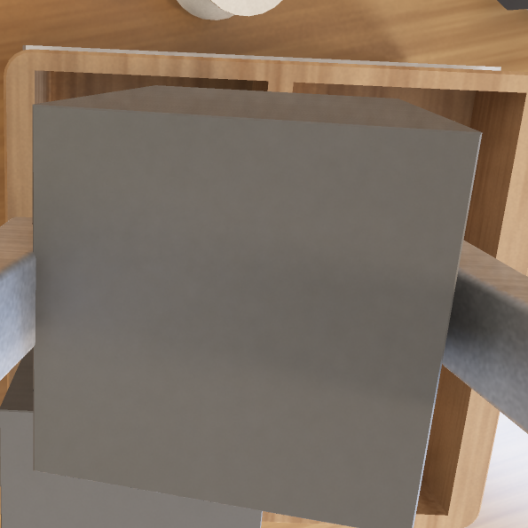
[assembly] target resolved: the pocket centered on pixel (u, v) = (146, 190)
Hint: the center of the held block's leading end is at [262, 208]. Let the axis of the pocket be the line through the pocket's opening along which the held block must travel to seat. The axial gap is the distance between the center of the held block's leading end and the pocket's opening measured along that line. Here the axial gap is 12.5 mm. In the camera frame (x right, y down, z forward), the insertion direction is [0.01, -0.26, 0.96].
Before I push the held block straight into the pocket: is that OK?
Not yet. Swing the held block's tail end 12 degrees right, pivoting on its leading end. Shift the held block 2.85 cm left and 0.19 cm up in the image. Then guide it straight in.
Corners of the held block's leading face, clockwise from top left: [155, 85], [397, 98], [365, 328], [146, 302]
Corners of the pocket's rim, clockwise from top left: [34, 70], [268, 81], [249, 301], [34, 291]
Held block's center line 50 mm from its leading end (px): [244, 266]
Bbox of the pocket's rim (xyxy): [34, 70, 268, 301]
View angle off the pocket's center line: 11 degrees
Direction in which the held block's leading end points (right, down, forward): [0.22, -0.25, 0.94]
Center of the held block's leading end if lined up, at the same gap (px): [145, 200]
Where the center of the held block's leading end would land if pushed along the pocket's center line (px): [254, 198]
